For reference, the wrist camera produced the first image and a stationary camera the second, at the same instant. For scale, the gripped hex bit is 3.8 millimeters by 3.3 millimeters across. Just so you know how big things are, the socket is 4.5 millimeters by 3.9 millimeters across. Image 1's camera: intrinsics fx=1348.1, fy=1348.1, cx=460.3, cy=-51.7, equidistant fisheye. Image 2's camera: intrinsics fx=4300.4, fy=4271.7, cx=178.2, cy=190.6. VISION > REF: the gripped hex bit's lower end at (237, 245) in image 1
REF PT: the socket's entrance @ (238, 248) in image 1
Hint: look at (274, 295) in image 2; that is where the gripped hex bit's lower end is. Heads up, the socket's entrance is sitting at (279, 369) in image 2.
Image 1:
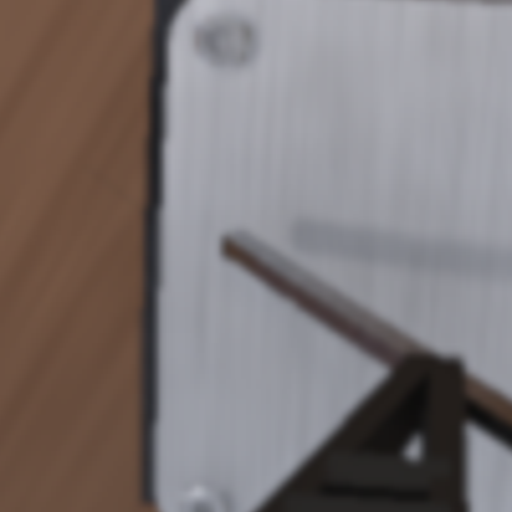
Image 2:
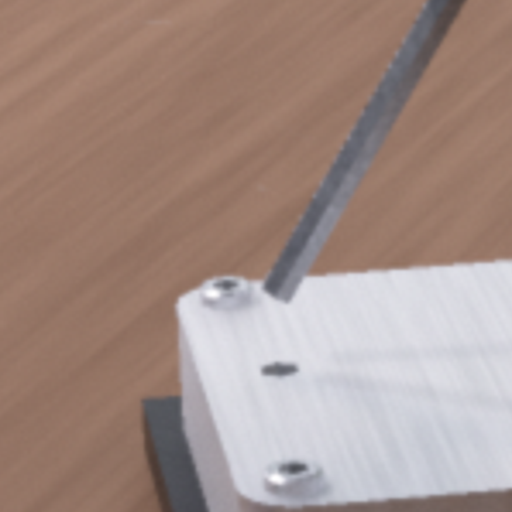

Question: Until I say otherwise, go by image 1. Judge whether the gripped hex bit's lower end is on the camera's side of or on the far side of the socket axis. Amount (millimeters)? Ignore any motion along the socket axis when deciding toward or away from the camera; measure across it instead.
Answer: camera's side, 3.0 mm
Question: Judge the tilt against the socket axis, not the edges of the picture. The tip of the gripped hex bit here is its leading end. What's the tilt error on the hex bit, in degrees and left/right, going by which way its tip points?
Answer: 31.6° left
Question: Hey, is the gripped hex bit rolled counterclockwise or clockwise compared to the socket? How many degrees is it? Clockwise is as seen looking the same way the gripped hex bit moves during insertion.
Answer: Hard to tell from this view: probably between 42.0° clockwise and 6.0° clockwise. A closer look or another angle would help.
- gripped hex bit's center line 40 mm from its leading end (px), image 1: (482, 406)
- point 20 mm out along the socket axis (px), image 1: (225, 321)
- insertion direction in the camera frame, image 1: [-0.09, -0.13, 0.99]
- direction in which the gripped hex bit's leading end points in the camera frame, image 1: [-0.60, -0.15, 0.78]
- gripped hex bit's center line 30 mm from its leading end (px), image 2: (418, 48)
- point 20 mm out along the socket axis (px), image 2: (271, 186)
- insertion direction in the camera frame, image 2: [0.05, 0.95, 0.31]
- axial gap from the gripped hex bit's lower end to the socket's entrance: 7.2 mm
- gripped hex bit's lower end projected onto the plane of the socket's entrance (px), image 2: (277, 359)
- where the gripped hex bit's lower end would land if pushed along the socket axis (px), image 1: (241, 222)
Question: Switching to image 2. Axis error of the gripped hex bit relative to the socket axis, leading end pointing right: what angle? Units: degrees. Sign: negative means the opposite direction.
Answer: -31.6
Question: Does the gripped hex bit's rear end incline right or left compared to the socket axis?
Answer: right
